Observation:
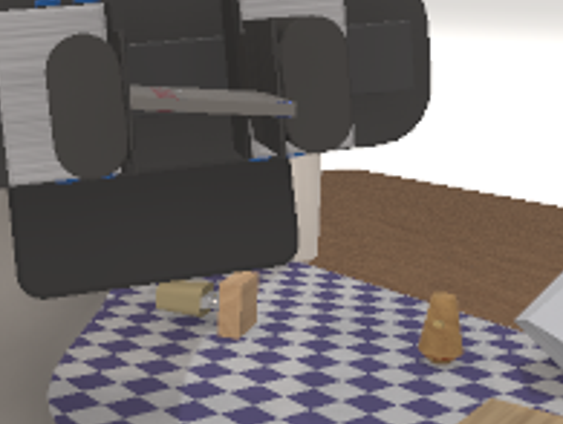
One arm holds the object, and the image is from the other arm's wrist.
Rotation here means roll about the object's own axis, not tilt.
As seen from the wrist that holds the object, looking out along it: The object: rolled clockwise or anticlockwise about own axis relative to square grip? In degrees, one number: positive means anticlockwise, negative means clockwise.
+8
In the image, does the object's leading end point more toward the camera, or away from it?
toward
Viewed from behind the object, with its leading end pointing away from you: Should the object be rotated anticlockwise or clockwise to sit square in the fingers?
clockwise
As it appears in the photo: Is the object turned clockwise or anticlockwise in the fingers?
clockwise
